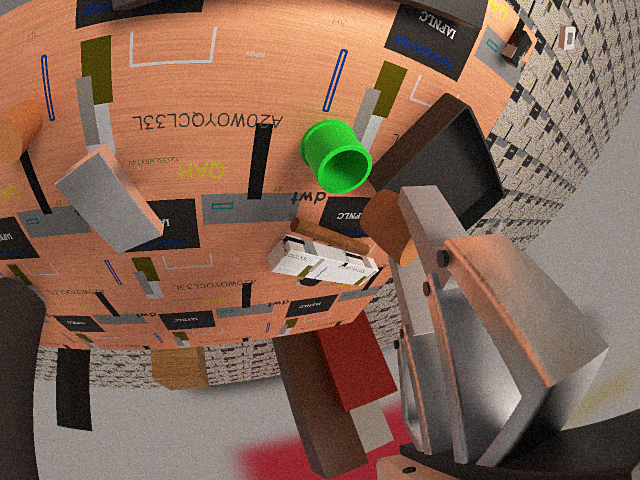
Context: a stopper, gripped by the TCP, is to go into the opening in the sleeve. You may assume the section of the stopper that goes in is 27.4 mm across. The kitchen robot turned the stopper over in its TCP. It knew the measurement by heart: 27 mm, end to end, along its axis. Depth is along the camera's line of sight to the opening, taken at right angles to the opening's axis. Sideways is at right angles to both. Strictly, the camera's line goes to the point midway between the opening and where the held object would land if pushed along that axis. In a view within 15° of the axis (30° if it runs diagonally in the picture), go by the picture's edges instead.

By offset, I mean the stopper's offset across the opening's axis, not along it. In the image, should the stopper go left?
Yes
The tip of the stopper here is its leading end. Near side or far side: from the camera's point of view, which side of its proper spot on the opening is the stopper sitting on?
Far side
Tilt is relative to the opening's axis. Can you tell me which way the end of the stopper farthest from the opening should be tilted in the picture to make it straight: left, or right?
Left
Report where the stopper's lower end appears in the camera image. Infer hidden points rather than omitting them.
(376,210)
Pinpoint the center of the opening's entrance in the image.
(345,171)
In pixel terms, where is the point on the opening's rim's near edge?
(334,155)
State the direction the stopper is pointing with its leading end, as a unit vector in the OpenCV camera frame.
[-0.63, -0.55, 0.55]
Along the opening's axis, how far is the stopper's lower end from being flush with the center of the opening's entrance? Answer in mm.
32.7 mm
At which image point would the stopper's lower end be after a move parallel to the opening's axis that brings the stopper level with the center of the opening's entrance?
(351,172)
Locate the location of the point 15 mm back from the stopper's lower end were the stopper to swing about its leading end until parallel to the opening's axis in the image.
(390,232)
